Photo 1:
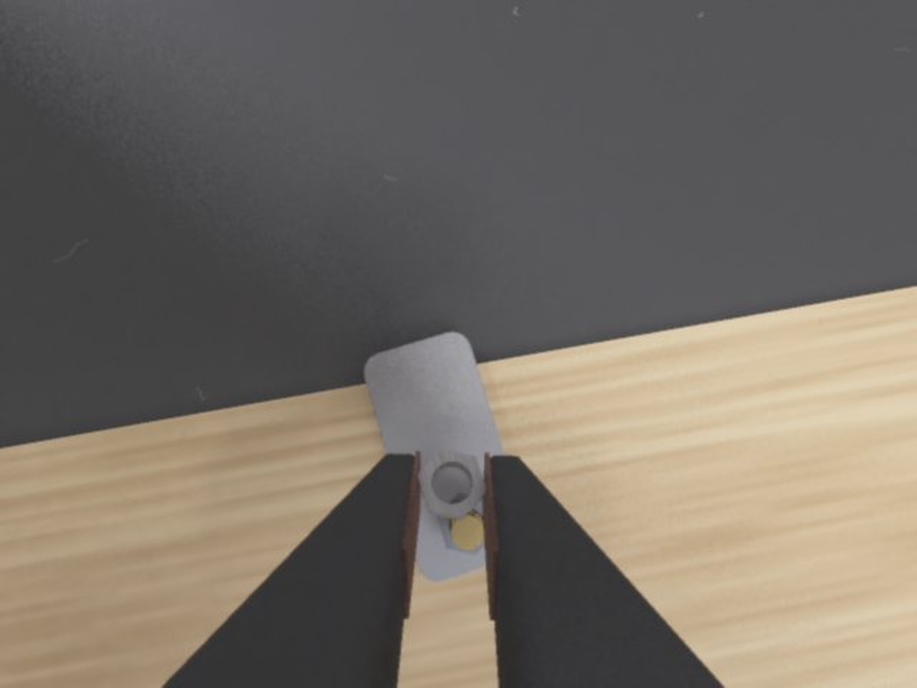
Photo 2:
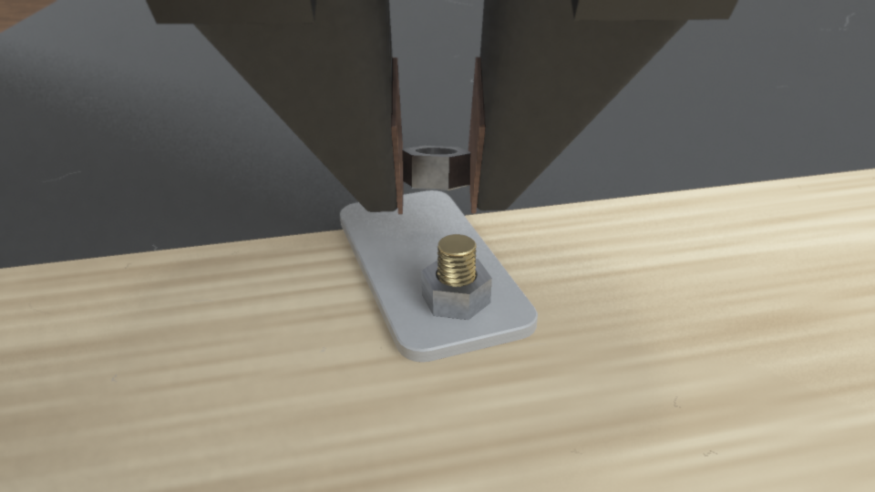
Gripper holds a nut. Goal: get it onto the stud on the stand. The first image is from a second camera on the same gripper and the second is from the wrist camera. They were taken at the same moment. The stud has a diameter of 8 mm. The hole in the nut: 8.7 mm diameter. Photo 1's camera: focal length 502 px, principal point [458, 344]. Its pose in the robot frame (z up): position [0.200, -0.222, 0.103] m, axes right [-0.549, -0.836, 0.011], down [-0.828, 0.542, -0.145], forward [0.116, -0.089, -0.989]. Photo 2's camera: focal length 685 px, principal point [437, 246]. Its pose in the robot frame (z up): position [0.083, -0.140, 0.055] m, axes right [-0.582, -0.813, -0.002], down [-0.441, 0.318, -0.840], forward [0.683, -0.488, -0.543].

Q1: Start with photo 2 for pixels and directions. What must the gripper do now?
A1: Swing the nut's rear end 16° towards the camera, pivoting on its leading end. Shift the nut 4.4 mm right and 11.0 mm towards the camera. Then push it straight on.

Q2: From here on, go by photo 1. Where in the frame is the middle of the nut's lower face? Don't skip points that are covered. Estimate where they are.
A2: [451, 487]

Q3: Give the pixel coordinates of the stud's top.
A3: [467, 532]

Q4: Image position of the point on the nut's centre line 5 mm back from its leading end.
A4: [451, 483]

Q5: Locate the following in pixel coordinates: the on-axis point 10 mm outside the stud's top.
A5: [468, 542]

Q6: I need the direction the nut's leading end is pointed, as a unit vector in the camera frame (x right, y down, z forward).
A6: [-0.05, 0.41, 0.91]

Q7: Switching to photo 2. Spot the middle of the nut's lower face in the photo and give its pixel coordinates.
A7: [435, 183]

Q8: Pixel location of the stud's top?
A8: [456, 243]

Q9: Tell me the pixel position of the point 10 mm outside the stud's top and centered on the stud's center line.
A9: [457, 200]

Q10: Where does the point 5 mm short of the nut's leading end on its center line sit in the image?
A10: [436, 159]

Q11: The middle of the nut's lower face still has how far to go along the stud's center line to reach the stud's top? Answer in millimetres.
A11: 7.8 mm

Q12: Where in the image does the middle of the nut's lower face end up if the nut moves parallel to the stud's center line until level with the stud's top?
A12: [435, 215]

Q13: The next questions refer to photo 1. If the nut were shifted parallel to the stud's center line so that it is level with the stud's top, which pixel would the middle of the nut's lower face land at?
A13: [451, 482]

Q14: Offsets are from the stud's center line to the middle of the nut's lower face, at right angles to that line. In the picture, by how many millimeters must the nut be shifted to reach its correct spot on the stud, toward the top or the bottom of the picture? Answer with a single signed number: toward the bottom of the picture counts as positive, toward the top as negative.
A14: +11.2 mm

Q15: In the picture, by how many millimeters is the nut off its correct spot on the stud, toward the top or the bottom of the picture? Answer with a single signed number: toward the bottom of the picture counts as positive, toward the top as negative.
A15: -11.2 mm
